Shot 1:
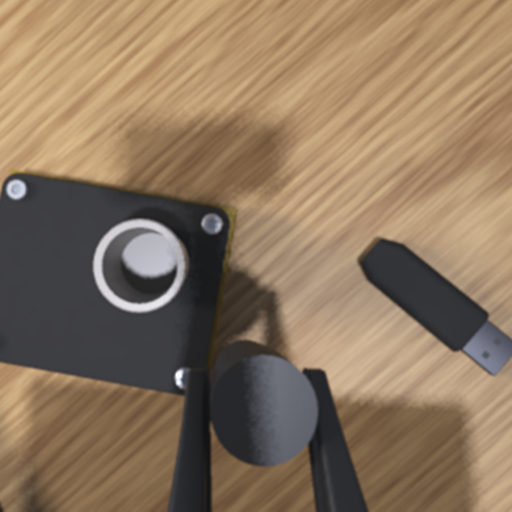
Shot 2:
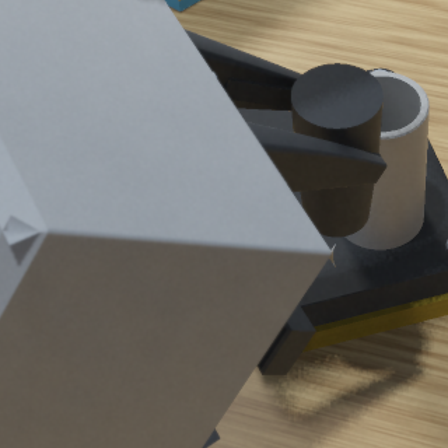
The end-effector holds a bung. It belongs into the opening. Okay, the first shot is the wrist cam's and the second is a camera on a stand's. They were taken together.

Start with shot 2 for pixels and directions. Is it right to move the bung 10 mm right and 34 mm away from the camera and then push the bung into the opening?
Yes. It's already straight, so go ahead.

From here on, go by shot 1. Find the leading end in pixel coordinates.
(245, 370)

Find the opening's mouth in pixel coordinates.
(139, 265)

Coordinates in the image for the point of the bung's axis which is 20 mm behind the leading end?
(254, 389)

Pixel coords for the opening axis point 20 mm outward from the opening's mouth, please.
(130, 266)

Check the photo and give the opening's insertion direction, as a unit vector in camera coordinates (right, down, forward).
[0.00, 0.10, 0.99]

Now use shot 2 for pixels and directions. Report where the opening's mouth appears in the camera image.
(381, 103)

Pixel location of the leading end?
(336, 212)

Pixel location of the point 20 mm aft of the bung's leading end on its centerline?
(336, 148)

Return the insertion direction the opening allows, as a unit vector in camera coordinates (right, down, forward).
[-0.01, 0.69, 0.72]

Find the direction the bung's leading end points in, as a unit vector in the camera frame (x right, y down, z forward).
[-0.02, 0.69, 0.72]

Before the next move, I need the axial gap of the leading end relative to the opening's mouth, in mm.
0

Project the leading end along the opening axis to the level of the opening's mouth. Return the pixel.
(336, 212)

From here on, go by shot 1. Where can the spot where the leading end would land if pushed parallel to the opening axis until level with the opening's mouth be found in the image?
(245, 370)
